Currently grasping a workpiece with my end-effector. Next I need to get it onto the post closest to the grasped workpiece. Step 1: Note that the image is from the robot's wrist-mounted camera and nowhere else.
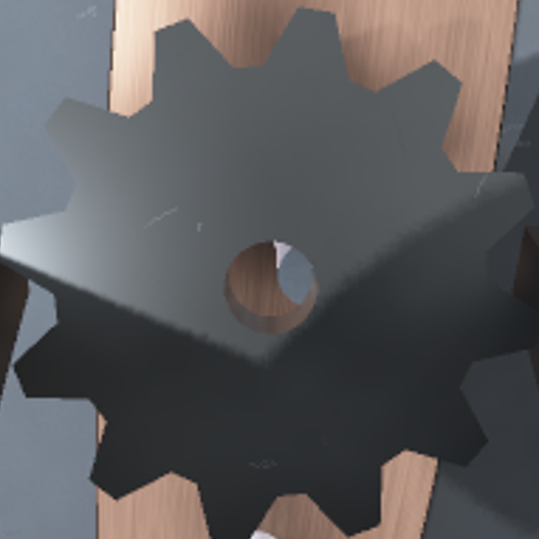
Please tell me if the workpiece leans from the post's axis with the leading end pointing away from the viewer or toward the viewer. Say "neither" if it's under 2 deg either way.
Away

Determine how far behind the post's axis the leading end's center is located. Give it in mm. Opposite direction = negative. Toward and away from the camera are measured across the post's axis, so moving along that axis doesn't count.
-4.9

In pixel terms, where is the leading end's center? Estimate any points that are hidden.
(270, 275)

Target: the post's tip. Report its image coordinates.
(312, 274)

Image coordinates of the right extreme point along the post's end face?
(346, 270)

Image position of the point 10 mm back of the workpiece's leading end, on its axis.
(270, 287)

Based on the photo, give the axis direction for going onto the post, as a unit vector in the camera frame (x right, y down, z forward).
[-0.01, -0.30, 0.95]

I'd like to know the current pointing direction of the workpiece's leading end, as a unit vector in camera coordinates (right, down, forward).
[0.00, -0.09, 1.00]

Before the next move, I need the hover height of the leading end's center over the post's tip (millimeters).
12.7 mm

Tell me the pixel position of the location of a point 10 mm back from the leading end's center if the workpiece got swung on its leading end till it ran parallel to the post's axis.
(272, 309)

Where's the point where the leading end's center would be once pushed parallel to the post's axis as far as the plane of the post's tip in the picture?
(269, 241)
